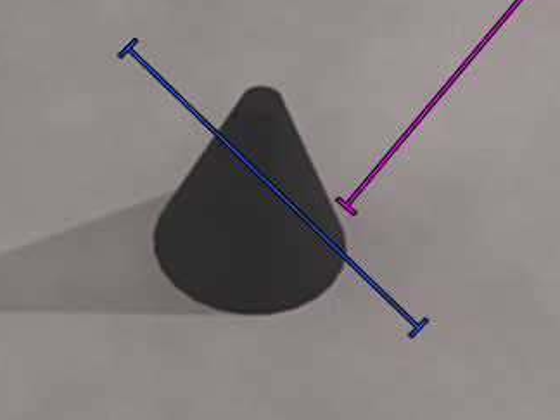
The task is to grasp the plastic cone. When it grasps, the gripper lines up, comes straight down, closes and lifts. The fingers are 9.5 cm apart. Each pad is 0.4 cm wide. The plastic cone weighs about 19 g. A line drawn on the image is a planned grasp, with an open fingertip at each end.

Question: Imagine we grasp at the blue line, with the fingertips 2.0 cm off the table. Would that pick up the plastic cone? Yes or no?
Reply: Yes
